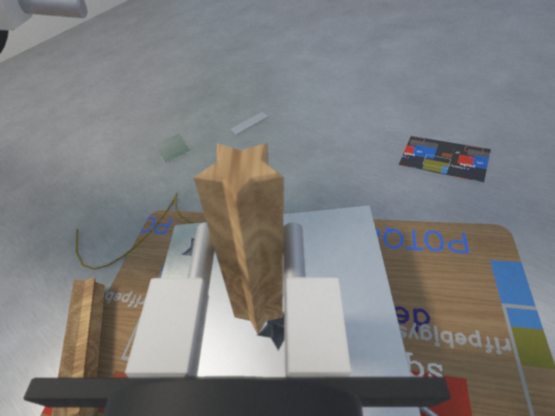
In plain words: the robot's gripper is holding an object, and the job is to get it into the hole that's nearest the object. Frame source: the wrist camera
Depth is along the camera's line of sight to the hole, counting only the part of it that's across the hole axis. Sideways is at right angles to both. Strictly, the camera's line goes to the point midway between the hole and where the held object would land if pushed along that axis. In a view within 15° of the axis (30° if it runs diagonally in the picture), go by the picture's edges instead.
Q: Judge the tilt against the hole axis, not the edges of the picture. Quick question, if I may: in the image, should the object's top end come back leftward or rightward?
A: It should come back 7.9° leftward.

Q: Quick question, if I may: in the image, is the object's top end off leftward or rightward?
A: It is off 7.9° rightward.

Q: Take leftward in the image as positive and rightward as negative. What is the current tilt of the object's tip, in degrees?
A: 7.9°

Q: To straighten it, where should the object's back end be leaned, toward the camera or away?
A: It should be leaned away from the camera.

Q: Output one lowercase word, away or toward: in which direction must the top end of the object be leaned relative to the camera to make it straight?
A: away

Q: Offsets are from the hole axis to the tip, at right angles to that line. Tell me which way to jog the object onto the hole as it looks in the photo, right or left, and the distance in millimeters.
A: Right, 6 millimeters

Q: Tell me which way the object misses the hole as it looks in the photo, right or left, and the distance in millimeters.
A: Left, 6 millimeters

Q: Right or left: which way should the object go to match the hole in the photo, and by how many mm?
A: Right, 6 mm
